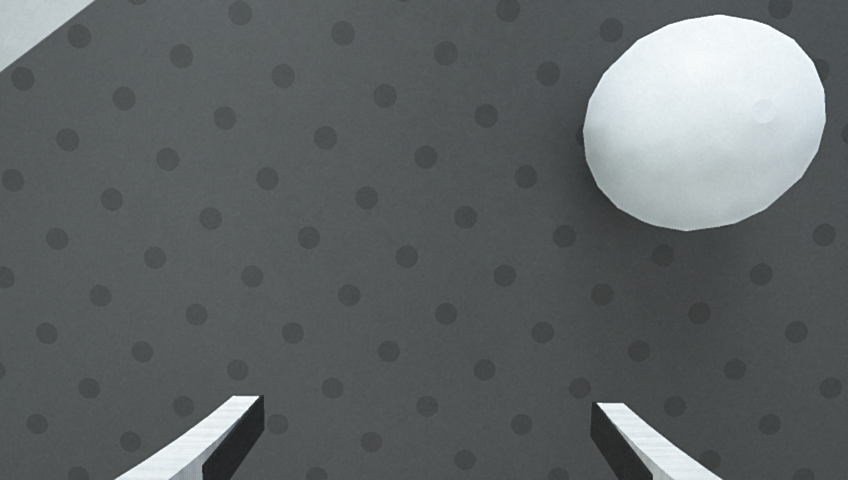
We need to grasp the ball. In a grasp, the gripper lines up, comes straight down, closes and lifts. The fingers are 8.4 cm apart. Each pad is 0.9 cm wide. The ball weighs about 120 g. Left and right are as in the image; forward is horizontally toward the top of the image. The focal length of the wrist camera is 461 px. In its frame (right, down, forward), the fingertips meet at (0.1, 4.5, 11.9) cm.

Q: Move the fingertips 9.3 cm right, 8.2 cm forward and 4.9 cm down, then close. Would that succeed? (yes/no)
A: yes

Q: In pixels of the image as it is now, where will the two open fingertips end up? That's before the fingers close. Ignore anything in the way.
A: (575, 118) and (823, 121)

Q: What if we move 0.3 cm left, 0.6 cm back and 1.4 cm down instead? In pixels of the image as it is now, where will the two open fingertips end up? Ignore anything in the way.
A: (274, 408) and (563, 414)
